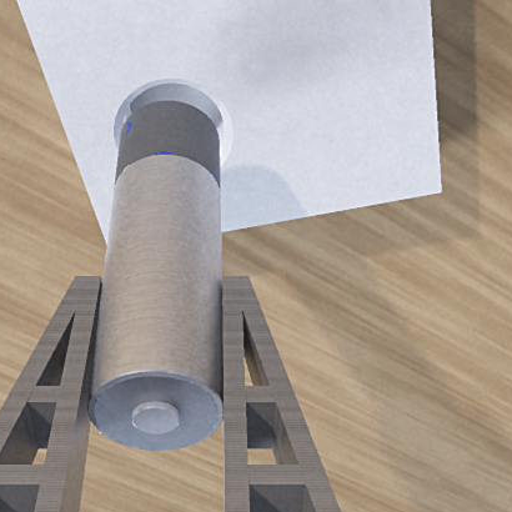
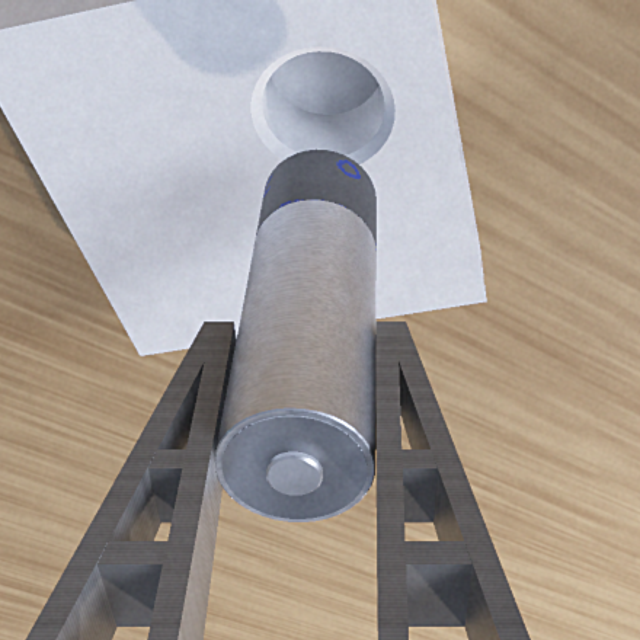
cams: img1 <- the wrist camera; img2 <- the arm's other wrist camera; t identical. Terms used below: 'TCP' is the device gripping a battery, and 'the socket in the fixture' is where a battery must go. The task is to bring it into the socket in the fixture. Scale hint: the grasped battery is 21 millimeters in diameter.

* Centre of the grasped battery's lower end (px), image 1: (170, 142)
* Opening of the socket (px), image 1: (173, 134)
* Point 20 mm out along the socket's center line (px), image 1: (169, 179)
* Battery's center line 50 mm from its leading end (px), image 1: (160, 317)
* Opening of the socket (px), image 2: (323, 112)
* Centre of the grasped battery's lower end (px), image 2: (320, 199)
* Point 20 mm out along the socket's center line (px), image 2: (319, 174)
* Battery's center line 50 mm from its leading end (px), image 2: (304, 371)
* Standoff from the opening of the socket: 17 mm
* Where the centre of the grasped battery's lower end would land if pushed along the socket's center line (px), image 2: (323, 145)
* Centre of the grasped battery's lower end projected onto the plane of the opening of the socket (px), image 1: (173, 104)
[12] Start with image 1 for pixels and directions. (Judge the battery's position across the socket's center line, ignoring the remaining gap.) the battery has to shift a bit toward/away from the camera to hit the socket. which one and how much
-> away, 7 mm
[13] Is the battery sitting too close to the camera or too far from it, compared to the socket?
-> Too close
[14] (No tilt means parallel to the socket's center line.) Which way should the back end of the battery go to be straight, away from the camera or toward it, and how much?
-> Toward the camera, 7 degrees.
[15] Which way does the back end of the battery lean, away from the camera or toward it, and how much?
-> Away from the camera, 7 degrees.
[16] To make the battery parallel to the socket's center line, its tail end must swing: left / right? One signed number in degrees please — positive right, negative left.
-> -1
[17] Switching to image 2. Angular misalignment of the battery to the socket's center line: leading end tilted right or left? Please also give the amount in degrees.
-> Right, 1°
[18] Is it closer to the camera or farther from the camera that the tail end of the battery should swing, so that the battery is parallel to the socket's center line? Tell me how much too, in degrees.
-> Farther, 7°
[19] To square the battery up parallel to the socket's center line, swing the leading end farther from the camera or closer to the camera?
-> Closer
